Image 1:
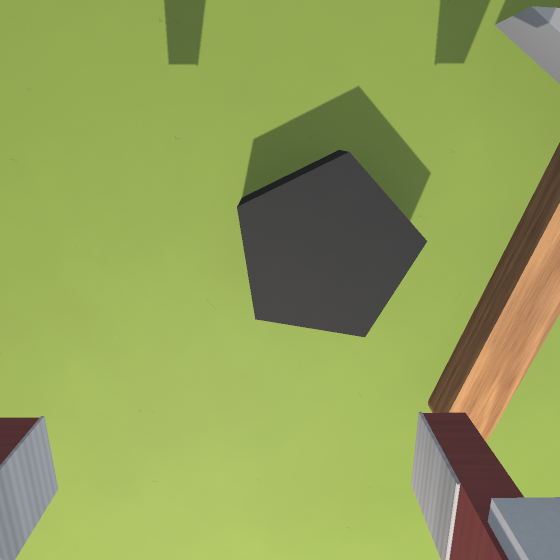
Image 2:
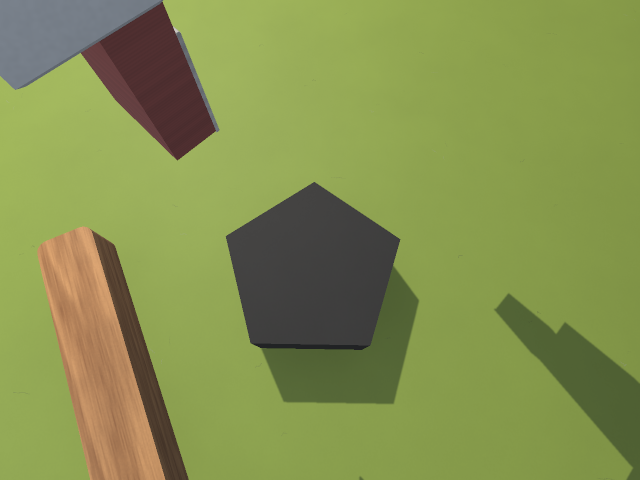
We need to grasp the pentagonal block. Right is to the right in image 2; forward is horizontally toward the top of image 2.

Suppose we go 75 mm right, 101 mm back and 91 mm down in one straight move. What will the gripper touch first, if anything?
Nothing
